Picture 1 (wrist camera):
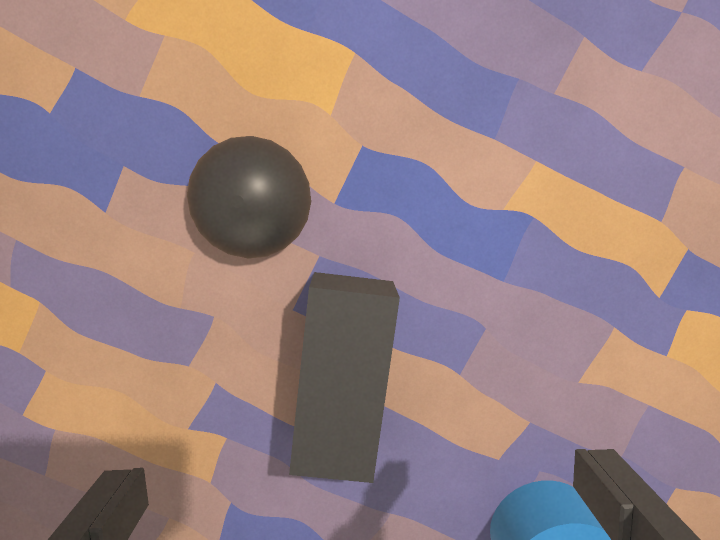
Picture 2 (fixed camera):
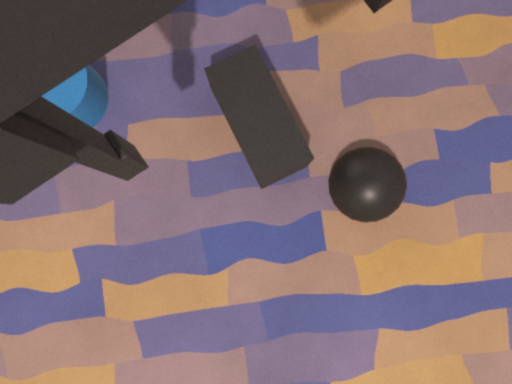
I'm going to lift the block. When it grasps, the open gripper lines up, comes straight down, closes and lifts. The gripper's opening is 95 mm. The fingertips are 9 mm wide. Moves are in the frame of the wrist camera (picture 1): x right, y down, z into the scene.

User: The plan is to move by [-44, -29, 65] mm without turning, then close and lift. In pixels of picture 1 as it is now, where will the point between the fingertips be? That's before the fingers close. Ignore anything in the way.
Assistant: [238, 318]

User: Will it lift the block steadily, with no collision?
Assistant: No

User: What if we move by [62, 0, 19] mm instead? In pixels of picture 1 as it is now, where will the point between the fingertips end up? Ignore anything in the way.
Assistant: [597, 446]

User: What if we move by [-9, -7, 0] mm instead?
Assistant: [319, 445]
